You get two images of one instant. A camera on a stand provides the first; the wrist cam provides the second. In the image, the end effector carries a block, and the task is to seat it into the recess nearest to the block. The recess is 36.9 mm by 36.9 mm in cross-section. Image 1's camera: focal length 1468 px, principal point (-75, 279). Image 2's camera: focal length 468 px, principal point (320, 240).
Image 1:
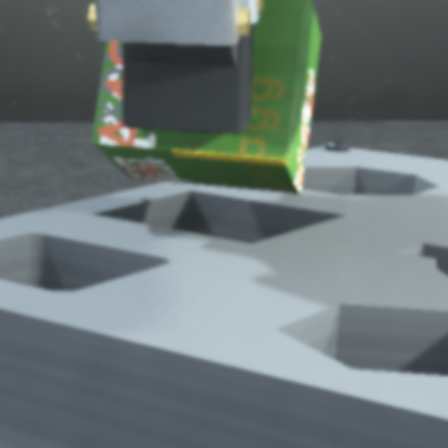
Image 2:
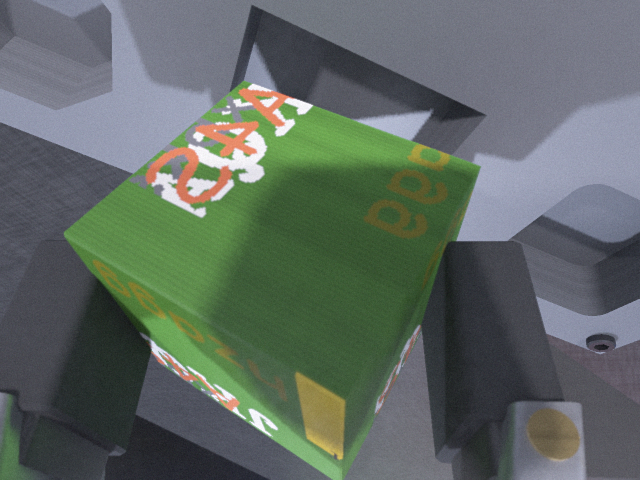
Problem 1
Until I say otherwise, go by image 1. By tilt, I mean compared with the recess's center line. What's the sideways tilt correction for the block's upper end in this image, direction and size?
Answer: Left, 4°
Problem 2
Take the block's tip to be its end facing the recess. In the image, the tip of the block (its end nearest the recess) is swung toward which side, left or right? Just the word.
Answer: left
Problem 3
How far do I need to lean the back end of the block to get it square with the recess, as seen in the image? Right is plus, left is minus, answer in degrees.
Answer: -4°
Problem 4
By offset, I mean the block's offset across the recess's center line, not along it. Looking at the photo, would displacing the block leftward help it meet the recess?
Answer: No
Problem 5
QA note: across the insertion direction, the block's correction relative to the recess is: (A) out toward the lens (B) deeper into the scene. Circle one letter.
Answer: B
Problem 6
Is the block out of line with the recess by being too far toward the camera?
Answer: Yes
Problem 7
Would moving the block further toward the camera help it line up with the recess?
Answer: No
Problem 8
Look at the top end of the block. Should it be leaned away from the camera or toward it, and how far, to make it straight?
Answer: Toward the camera, 20 degrees
